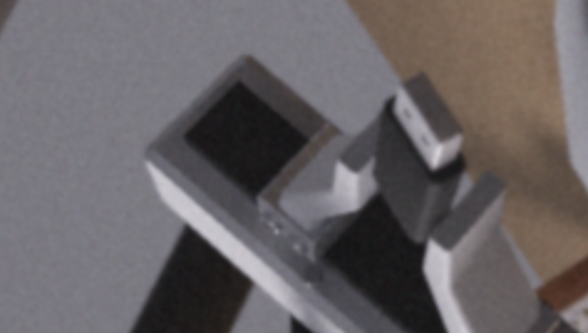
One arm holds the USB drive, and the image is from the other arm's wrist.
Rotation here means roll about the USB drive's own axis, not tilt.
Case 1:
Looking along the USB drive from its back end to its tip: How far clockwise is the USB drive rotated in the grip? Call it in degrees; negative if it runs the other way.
-17
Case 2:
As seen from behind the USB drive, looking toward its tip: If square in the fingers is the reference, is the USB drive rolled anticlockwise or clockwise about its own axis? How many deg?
17° anticlockwise
